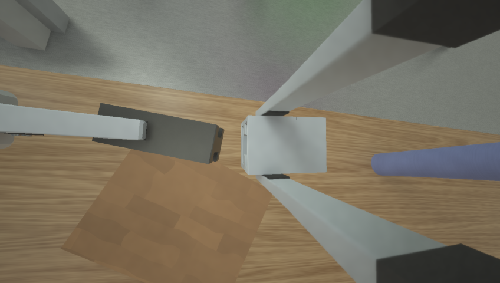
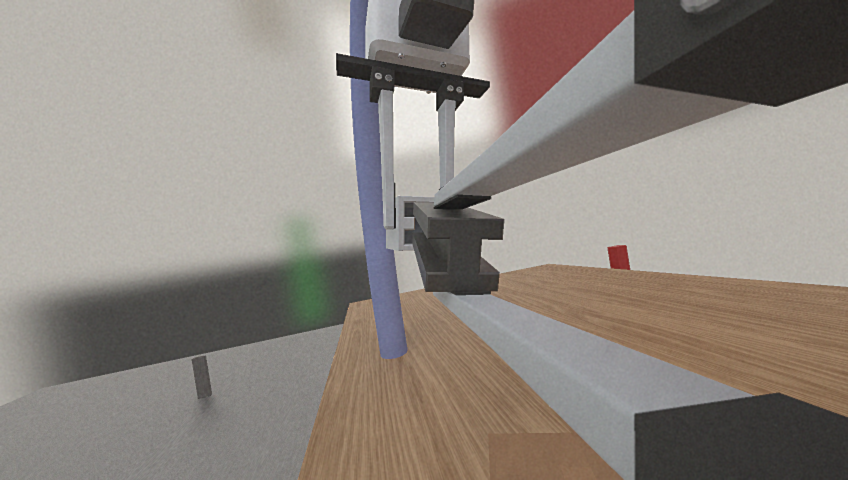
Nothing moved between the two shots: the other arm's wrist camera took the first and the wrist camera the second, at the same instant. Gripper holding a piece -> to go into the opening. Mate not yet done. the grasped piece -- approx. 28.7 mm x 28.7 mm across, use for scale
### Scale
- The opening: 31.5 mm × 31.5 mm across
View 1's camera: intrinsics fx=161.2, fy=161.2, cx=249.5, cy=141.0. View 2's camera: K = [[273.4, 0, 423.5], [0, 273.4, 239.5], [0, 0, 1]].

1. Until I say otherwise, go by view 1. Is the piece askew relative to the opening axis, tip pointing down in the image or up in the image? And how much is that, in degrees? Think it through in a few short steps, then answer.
Tip at x=217, y=144
50 mm back along its center line: x=157, y=133
If it were straight, that would be at x=149, y=144
The difference has a component of 12.1 px up in the image
At about 1.29 px/mm, that's 12.1 / 1.29 = 9.4 mm
Its back end leans asin(9.4 / 50) = 11° that way, so its tip points down in the image
=> Down, 11 deg
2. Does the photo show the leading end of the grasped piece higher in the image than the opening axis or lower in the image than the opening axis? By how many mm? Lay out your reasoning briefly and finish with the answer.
Tip at x=217, y=144, opening at x=243, y=144
Gap along the axis ≈ 20.8 mm
Pushed straight in, it lands at x=243, y=144
Its miss has a component of 0.2 px up in the image
Scale that way ≈ 1.23 px/mm
Offset = 0.2 / 1.23 = 0.2 mm
=> Higher, 0.2 mm
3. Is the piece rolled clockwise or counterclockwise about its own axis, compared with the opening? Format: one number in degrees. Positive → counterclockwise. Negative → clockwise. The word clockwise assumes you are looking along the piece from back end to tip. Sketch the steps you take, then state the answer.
Across its tip, its midline runs from x=214, y=161 to x=221, y=128
Matched to the opening, that would run from x=214, y=161 to x=221, y=128
So it's rolled about 0°
=> 0
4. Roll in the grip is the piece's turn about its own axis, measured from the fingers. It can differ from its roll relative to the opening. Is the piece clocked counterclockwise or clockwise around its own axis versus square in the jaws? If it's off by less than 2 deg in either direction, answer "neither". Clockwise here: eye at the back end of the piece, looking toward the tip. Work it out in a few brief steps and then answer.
Across its tip, its midline runs from x=214, y=161 to x=221, y=128
Square in the fingers, that would run from x=214, y=161 to x=221, y=128
So it's rolled about 0°
=> neither
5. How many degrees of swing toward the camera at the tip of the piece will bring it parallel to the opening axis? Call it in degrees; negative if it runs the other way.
-11
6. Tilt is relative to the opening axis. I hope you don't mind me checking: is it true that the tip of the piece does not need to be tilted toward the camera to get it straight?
Yes
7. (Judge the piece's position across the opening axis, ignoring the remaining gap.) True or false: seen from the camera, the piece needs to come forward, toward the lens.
True
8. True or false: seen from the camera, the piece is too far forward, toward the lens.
False
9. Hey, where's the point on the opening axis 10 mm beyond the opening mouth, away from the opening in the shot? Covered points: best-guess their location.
x=231, y=144
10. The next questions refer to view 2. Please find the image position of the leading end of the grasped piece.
x=433, y=223
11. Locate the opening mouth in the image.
x=424, y=223
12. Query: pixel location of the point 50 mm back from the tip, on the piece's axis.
x=446, y=237
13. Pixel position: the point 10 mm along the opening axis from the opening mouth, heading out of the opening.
x=429, y=222
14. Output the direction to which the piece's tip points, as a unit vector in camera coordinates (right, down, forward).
[-0.10, -0.20, 0.98]
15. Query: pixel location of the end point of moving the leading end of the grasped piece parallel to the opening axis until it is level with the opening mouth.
x=424, y=225
